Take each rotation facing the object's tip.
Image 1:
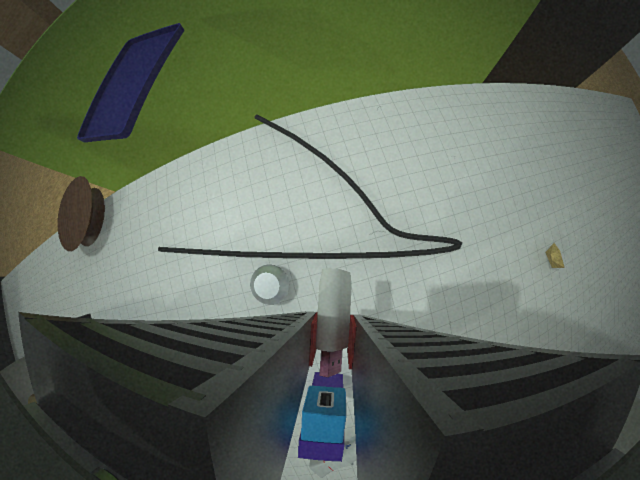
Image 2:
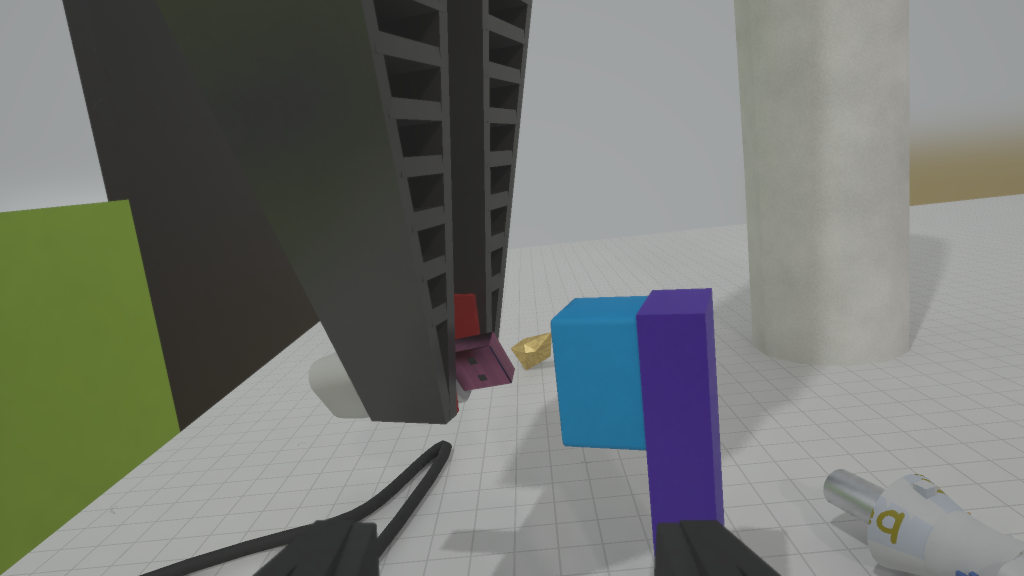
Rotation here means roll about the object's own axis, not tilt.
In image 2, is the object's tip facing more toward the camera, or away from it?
Toward
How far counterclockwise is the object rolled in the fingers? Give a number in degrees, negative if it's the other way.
28
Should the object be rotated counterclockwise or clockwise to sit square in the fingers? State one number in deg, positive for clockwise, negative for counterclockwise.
28
